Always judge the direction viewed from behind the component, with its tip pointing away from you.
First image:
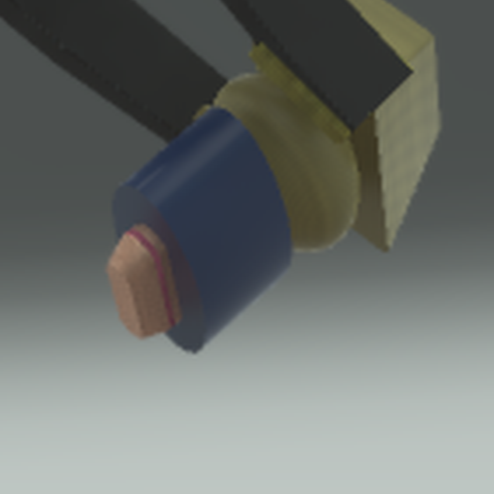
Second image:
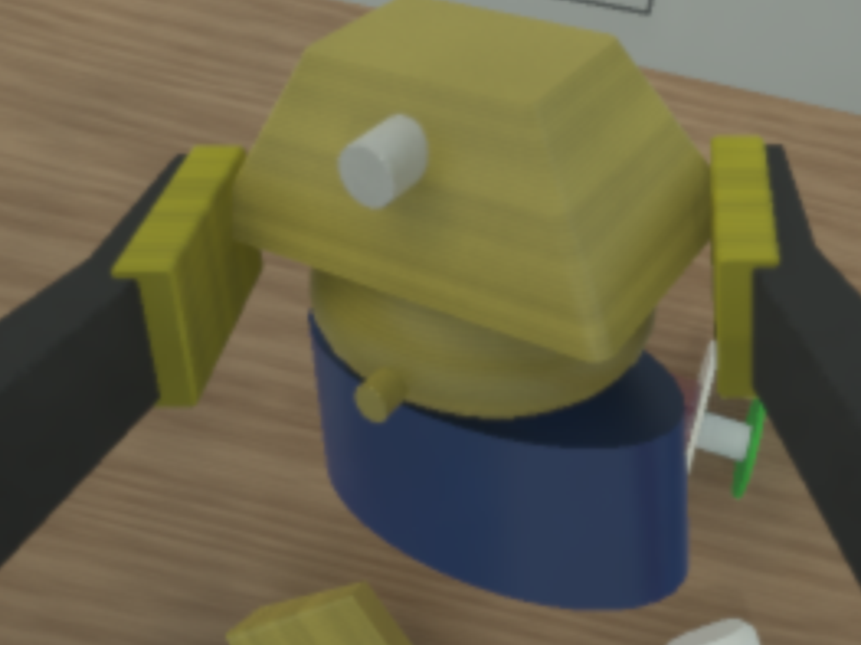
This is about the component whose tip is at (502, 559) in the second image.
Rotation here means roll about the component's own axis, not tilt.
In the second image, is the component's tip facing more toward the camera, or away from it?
Away
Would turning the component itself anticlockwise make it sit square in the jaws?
Yes
